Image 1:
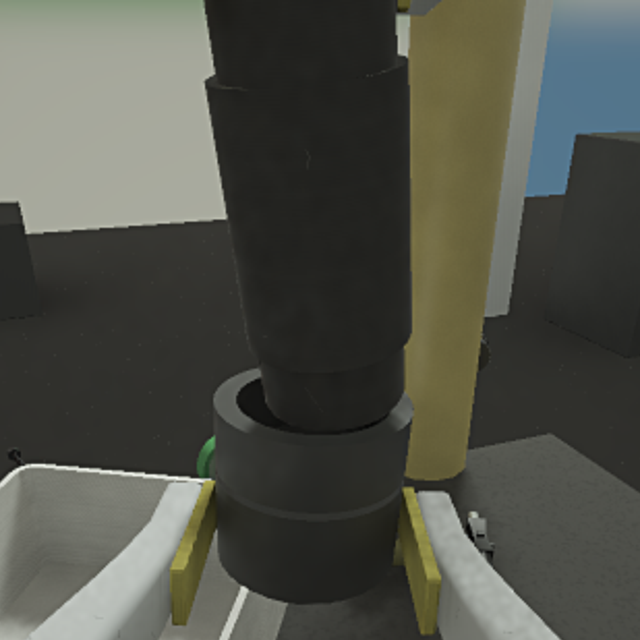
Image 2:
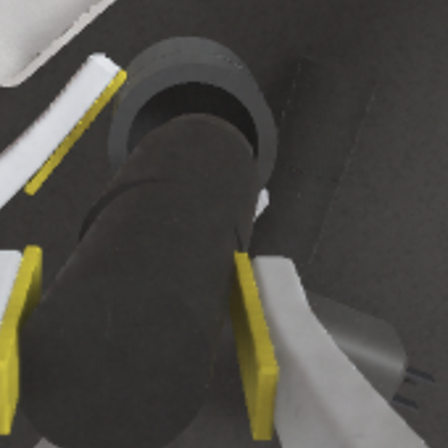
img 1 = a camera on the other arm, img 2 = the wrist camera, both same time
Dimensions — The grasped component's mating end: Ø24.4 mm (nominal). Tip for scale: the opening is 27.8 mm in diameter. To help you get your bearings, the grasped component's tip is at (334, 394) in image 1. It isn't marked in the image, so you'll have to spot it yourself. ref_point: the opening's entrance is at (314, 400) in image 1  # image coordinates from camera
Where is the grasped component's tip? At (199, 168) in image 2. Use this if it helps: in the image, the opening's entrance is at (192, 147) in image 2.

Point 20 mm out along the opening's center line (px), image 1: (320, 288)
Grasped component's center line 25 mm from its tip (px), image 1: (322, 252)
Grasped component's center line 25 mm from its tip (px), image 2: (181, 208)
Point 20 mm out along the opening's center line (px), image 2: (197, 176)
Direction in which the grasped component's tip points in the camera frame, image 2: [0.17, -0.36, 0.92]
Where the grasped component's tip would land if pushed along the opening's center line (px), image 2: (198, 165)
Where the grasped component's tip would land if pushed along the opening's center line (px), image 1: (334, 406)
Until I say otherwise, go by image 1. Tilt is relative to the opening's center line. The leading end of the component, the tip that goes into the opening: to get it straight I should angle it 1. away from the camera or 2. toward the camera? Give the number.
2
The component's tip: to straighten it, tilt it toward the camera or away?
Toward, by 7°.
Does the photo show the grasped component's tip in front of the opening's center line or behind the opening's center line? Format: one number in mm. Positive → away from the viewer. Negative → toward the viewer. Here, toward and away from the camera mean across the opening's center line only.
-2.2
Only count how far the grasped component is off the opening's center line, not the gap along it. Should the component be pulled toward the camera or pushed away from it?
pushed
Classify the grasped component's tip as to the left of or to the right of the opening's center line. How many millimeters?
3.6 mm right
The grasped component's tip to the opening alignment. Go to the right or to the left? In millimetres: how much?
3.6 mm left
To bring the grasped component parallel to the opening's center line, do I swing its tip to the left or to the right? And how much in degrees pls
8° left
